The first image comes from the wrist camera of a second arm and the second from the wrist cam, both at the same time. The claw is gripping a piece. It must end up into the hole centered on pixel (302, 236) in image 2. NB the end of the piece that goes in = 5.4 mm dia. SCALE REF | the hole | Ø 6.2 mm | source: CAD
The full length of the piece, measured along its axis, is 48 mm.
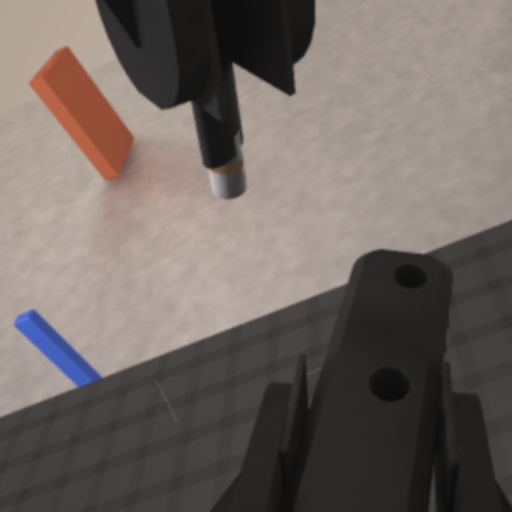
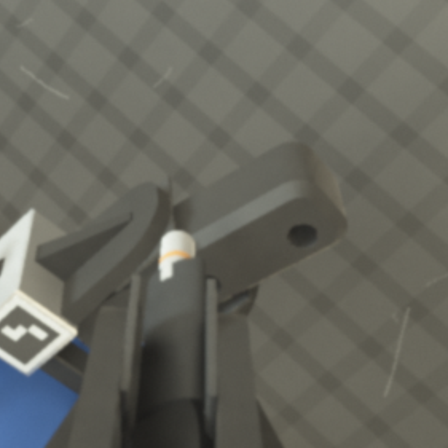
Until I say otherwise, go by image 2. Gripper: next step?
Move the piece 22.5 mm right and 18.7 mm away from the camera. Then slide it straight in.
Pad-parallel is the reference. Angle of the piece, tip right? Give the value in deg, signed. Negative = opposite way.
0
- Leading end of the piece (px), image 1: x=230, y=189
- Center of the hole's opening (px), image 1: x=410, y=275
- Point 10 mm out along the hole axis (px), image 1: x=412, y=232
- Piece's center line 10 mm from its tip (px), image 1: x=221, y=135
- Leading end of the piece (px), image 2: x=178, y=243
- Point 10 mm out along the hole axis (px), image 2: x=309, y=271
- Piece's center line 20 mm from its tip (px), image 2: x=173, y=337
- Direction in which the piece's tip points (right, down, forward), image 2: [0.09, -0.46, 0.88]
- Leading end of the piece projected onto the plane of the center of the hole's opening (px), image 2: x=181, y=165
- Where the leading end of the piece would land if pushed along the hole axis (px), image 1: x=247, y=291
